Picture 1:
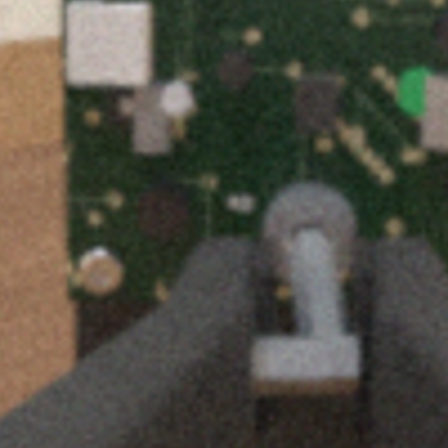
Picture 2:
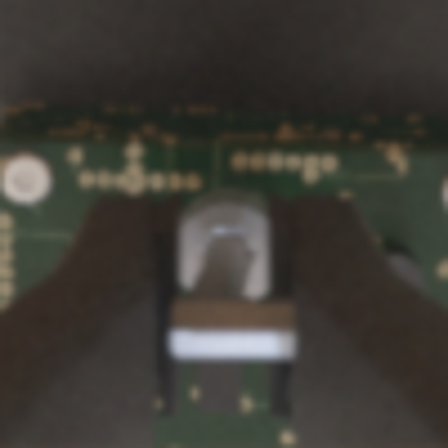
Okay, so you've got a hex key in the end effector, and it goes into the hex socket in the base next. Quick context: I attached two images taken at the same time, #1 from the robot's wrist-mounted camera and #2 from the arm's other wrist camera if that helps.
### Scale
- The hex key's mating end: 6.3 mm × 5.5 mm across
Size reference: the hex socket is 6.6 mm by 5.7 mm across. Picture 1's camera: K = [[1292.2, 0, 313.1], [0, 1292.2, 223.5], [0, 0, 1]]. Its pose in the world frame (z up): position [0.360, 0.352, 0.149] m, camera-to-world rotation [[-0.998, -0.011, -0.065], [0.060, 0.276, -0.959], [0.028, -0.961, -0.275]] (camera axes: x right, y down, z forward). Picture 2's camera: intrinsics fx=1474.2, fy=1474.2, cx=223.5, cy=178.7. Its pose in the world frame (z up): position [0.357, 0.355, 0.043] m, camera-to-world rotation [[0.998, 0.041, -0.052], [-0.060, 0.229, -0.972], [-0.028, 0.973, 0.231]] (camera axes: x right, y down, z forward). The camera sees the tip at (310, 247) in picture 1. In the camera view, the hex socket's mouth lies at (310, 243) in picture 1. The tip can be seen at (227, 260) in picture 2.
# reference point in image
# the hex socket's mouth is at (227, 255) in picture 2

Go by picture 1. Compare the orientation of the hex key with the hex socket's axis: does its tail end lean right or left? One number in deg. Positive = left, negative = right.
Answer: -2.8
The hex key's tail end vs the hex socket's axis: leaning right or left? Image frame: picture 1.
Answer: right
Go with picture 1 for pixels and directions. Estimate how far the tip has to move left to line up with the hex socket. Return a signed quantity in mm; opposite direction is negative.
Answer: 0.0
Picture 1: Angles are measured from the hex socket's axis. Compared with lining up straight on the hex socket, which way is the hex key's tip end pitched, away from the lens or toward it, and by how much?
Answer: Toward the lens, 5.8°
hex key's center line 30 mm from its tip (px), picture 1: (325, 343)
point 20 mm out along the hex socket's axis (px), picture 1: (311, 288)
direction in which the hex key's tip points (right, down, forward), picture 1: [-0.06, -0.37, 0.93]
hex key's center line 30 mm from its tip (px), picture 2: (210, 313)
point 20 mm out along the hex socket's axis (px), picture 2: (226, 304)
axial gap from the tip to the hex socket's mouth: 2.2 mm
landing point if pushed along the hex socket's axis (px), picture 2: (227, 255)
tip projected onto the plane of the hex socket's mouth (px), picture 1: (310, 243)
